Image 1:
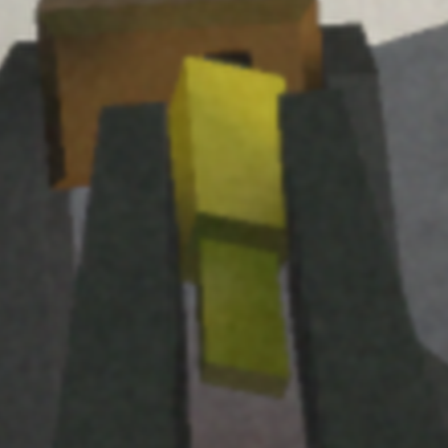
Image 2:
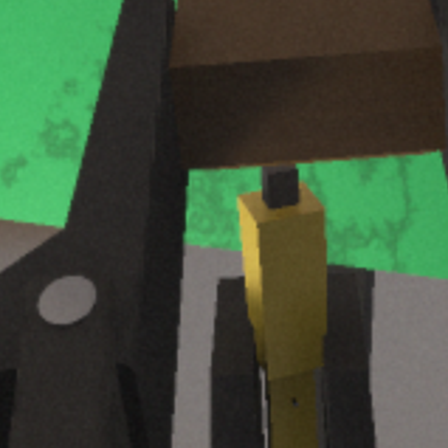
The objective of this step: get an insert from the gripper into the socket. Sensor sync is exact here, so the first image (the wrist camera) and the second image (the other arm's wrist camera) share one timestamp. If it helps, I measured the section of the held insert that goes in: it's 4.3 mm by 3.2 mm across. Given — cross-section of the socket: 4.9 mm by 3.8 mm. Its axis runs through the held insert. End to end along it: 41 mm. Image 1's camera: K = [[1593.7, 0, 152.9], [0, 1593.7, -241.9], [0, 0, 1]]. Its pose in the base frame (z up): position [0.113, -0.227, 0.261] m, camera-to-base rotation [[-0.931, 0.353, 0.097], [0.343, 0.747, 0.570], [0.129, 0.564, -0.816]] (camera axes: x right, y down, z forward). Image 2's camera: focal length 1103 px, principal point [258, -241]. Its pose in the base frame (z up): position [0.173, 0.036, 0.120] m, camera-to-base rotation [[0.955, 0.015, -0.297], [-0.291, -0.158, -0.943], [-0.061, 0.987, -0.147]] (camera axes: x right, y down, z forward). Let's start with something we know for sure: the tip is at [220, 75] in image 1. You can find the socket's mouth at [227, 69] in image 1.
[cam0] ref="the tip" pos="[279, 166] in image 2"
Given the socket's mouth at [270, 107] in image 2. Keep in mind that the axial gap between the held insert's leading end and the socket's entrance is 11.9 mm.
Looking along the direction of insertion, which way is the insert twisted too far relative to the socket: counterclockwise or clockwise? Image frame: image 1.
clockwise
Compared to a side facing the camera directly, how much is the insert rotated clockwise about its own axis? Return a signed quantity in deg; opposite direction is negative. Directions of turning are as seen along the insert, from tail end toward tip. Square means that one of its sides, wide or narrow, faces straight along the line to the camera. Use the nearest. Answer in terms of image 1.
19
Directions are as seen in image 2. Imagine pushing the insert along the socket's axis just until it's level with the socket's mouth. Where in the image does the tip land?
[271, 90]
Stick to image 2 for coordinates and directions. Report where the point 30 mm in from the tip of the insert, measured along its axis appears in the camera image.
[289, 379]
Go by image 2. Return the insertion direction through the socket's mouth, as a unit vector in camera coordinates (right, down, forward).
[-0.09, -0.94, -0.32]
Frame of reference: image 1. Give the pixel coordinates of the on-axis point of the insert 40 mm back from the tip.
[244, 373]
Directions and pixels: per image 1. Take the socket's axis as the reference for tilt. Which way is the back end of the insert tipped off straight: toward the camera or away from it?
The back end is tipped away from the camera.
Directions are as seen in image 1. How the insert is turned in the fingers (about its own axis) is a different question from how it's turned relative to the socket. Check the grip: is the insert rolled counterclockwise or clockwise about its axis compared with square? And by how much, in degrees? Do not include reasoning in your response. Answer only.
clockwise, 19°
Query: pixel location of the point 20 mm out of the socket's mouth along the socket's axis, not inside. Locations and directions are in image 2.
[282, 234]
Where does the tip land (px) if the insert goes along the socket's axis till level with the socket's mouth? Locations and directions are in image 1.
[221, 37]
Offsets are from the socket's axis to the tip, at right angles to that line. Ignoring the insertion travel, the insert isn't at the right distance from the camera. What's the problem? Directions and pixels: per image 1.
It's too close to the camera.
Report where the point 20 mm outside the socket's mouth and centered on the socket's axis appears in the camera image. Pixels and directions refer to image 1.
[225, 140]
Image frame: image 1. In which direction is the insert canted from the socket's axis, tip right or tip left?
left
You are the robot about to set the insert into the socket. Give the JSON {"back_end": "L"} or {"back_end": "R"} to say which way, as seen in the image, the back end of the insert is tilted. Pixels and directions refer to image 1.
{"back_end": "R"}
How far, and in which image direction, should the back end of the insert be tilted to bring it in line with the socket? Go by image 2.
3° to the right
